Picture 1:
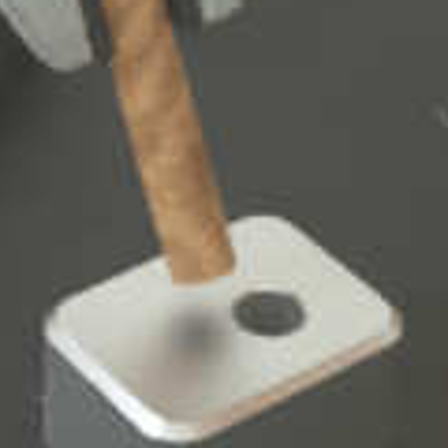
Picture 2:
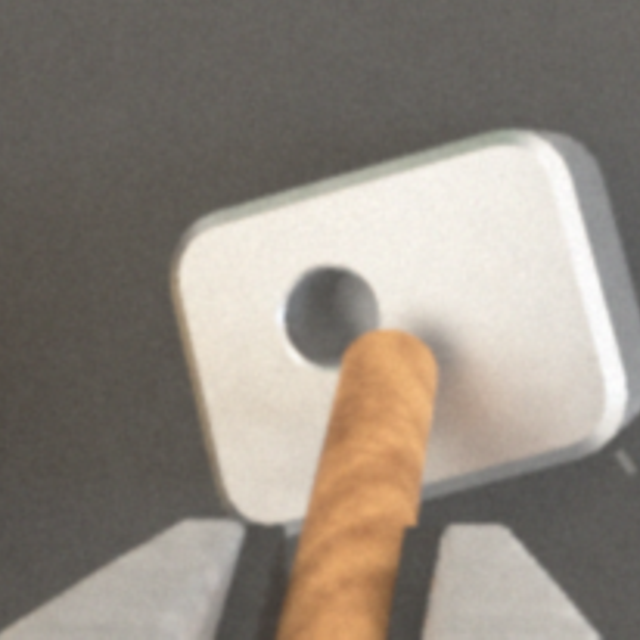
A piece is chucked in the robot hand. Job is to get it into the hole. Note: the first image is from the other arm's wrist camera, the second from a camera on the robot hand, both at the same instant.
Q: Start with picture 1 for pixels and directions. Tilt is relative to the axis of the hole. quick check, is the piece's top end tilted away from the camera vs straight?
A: yes
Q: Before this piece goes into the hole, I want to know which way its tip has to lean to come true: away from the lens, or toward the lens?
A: Away from the lens
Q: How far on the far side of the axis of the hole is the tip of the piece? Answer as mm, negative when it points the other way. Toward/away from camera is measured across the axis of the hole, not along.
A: 1
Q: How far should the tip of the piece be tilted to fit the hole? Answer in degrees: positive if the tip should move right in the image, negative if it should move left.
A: -17.4°
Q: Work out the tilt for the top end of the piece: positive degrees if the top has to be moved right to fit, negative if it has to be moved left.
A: +17.4°
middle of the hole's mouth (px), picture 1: (269, 311)
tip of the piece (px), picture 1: (204, 271)
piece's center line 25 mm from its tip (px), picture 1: (132, 16)
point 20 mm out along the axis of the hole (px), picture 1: (279, 137)
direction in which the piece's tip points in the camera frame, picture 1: [0.28, 0.93, 0.23]
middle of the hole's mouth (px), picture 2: (328, 317)
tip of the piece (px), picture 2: (389, 372)
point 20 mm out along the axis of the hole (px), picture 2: (229, 344)
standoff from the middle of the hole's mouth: 4 mm
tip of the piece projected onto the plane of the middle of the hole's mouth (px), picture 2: (403, 367)
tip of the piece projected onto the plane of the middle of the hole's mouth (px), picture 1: (203, 302)
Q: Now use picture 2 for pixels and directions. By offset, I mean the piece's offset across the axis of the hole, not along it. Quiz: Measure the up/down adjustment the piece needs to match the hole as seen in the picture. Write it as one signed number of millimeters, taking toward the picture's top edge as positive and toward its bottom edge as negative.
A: +5 mm
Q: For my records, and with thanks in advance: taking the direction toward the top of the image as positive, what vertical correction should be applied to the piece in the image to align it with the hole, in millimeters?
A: +5 mm
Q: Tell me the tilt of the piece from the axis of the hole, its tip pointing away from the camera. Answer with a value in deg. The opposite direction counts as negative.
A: 0.9
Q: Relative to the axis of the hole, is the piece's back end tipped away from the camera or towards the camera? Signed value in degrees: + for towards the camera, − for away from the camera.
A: 0.9
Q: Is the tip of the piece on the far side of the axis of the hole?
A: no
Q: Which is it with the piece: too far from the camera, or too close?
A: Too close to the camera, 4 mm.
